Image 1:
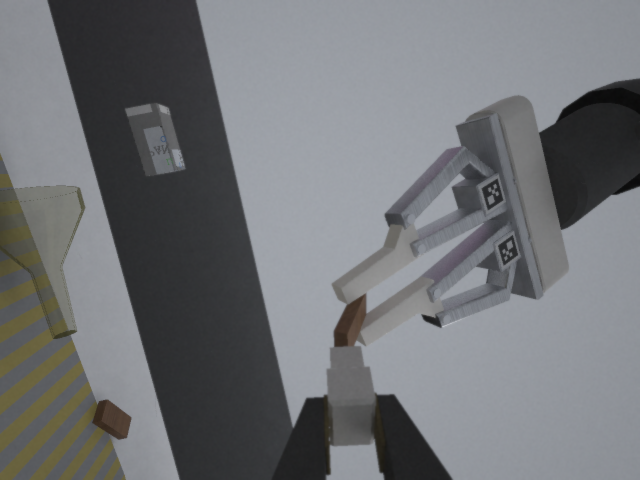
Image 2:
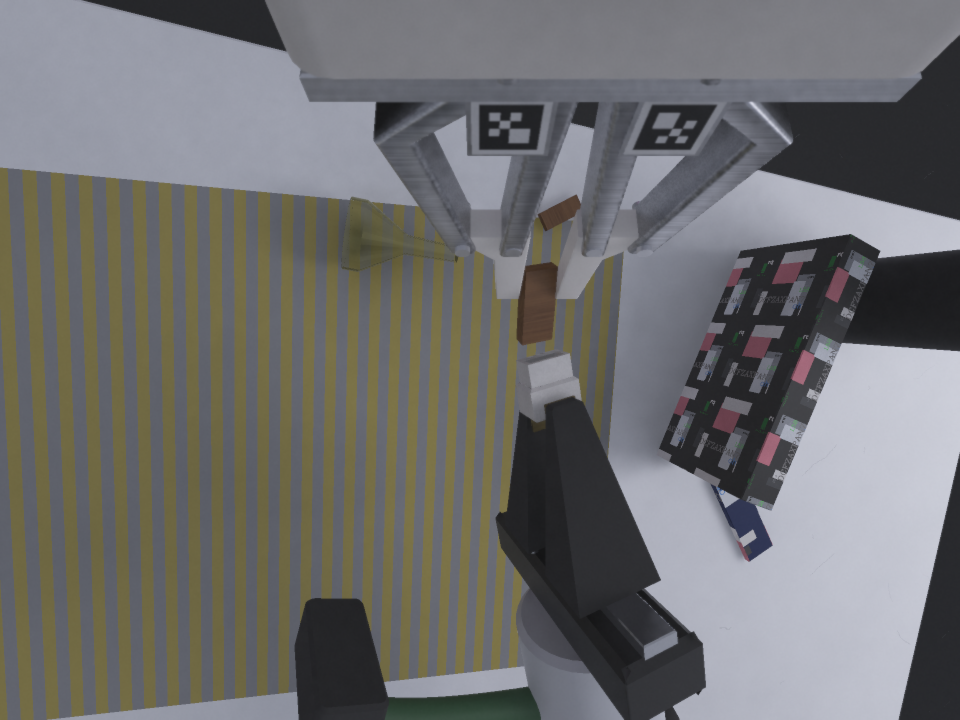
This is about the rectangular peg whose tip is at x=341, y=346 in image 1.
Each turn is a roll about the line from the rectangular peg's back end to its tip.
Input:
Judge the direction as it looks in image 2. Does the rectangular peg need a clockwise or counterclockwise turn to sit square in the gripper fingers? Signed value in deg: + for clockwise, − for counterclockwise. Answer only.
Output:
20.9

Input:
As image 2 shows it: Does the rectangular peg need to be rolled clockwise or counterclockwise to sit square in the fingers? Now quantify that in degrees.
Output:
20.9 deg clockwise
